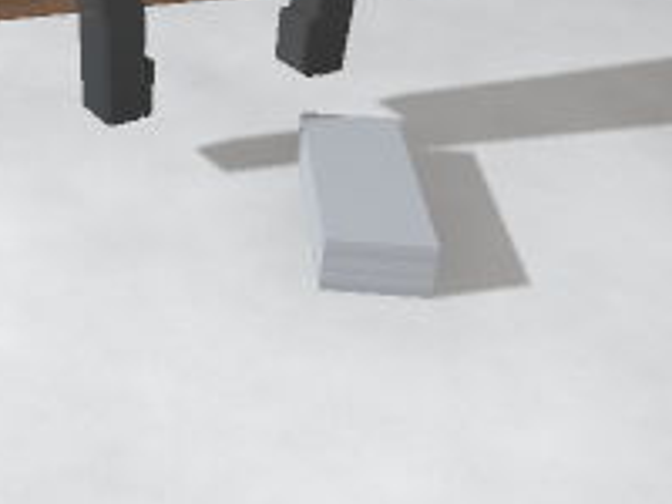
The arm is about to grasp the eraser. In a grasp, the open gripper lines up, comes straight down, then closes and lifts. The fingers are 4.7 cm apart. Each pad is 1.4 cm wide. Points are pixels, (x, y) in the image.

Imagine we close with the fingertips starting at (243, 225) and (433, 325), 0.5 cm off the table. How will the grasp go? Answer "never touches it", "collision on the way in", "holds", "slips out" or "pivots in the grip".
slips out
